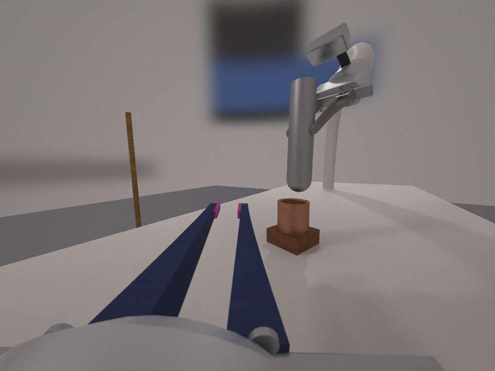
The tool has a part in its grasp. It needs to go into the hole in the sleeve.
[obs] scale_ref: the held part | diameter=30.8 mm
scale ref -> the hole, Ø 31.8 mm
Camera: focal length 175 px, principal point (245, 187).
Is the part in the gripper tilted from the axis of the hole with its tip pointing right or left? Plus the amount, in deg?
1 degree left

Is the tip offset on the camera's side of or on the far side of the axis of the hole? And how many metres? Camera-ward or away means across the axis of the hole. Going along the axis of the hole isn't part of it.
Unclear from this view: probably between 0.0180 m to the camera's side and 0.0090 m to the far side. I'd look again from closer, or from another side.

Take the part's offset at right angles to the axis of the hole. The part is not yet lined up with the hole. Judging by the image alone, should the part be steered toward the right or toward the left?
Toward the left

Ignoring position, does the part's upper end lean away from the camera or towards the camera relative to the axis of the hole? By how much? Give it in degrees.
3 degrees away

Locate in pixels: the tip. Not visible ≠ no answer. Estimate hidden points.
(298, 191)

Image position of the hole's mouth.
(293, 201)

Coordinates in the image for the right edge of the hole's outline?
(306, 201)

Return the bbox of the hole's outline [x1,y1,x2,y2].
[280, 198, 306, 203]

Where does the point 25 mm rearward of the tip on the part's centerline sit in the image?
(299, 172)

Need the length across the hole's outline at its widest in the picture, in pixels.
25

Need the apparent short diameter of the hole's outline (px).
5

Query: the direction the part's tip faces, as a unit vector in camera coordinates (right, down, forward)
[-0.02, 1.00, 0.09]

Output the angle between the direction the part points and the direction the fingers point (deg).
53

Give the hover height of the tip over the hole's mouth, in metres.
0.0125

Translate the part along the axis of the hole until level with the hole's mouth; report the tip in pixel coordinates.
(298, 201)
